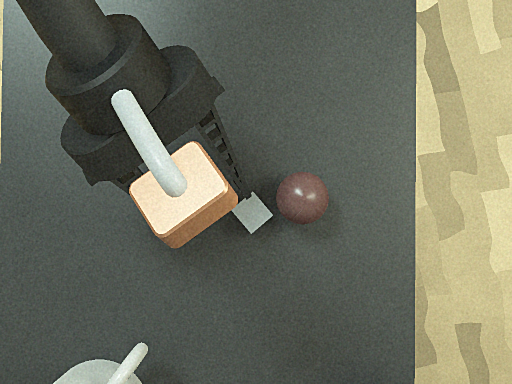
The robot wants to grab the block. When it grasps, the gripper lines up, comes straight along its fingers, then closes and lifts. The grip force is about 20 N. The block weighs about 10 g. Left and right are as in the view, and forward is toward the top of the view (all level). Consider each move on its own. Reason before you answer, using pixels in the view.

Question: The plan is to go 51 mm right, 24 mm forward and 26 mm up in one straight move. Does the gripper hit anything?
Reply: Path of the gripper's tip: (220, 215) to (286, 183)
Height above the table: 26 mm to 52 mm
Nothing is in the way.
Answer: No.

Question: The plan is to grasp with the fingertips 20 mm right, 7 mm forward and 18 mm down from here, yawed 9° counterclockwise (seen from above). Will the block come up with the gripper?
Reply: Open fingertips: (225, 228) and (267, 186)
Their height above the table: 8 mm
Way in: clear.
The fingers overlap it by 13 mm from their tips.
Width at the pads: 22 mm
Once gripped, the pads press on it head-on.
Weight: about 10 g
Center of mass: (252, 212)
The pads can hold that.
Answer: Yes.

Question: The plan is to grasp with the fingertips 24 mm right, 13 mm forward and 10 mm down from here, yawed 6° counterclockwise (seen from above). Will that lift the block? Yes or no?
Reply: Open fingertips: (228, 220) and (273, 180)
Their height above the table: 16 mm
Way in: clear.
The fingers overlap it by 6 mm from their tips.
Width at the pads: 22 mm
Once gripped, the pads press on it head-on.
Weight: about 10 g
Center of mass: (252, 212)
The pads can hold that.
Answer: Yes

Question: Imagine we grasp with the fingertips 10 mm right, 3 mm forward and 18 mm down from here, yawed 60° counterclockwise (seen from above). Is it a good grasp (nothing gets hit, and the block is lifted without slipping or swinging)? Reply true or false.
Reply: Open fingertips: (231, 182) and (236, 241)
Their height above the table: 8 mm
Way in: clear.
The fingers overlap it by 5 mm from their tips.
They only catch its edge, so the first finger pushes it aside.
Answer: false

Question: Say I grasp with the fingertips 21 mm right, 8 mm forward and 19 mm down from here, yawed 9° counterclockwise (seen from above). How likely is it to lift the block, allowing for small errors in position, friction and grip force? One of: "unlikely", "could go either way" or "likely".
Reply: Open fingertips: (226, 226) and (268, 185)
Their height above the table: 7 mm
Way in: clear.
The fingers overlap it by 12 mm from their tips.
Width at the pads: 22 mm
Once gripped, the pads press on it head-on.
Weight: about 10 g
Center of mass: (252, 212)
The pads can hold that.
Answer: likely
